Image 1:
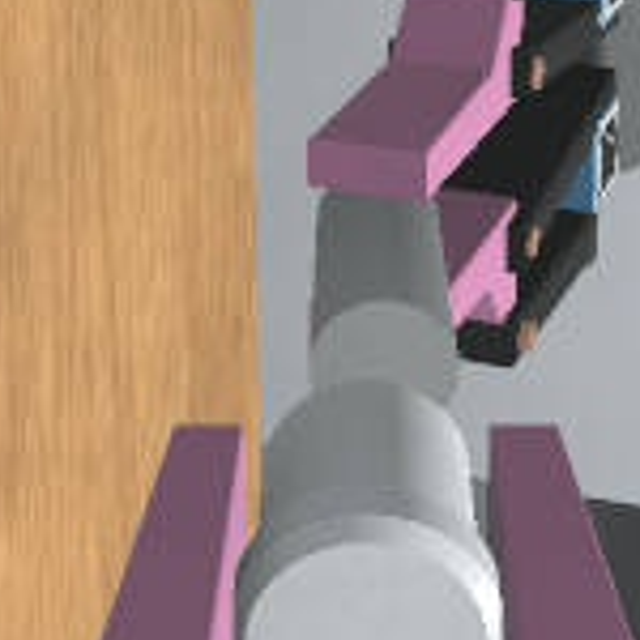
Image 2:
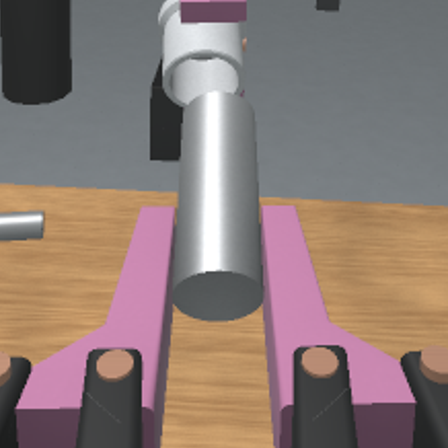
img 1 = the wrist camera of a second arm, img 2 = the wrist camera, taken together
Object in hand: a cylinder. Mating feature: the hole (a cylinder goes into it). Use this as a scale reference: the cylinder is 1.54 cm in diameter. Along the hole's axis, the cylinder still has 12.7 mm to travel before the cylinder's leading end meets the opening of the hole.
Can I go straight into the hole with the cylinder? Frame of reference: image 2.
No. Swing the cylinder's tail end 2° right, pivoting on its leading end. Move the cylinder 3 mm left and 2 mm to the far side. Then guide it straight in.
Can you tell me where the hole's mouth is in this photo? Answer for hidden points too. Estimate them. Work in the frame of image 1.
(366, 468)
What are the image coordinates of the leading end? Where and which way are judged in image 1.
(384, 370)
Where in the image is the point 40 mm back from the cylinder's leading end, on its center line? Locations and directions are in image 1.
(377, 218)
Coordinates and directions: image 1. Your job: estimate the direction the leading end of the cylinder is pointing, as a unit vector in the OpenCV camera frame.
[0.01, 0.22, -0.98]
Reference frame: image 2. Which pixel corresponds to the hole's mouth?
(204, 82)
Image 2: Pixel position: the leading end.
(218, 117)
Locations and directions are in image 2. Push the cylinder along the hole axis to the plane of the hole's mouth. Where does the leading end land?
(216, 76)
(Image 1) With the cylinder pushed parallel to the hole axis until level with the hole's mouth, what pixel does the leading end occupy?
(385, 441)
